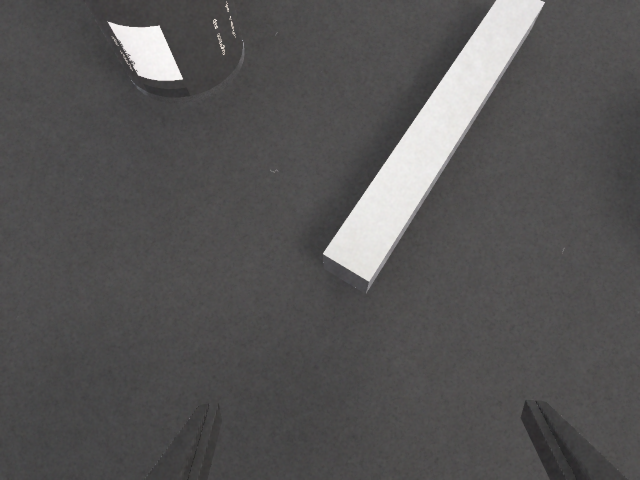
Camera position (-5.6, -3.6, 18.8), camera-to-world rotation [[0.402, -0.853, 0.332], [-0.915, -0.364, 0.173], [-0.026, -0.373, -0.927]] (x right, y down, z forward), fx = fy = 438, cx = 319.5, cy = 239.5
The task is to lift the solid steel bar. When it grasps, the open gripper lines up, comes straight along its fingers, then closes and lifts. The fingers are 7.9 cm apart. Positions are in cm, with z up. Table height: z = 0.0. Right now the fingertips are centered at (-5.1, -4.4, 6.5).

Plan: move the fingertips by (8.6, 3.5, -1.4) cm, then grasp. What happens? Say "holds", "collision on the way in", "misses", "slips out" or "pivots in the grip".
misses

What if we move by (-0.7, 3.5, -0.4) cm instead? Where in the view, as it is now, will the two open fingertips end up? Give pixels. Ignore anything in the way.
(103, 383) and (383, 380)

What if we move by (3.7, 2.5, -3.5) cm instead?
(232, 286) and (443, 283)
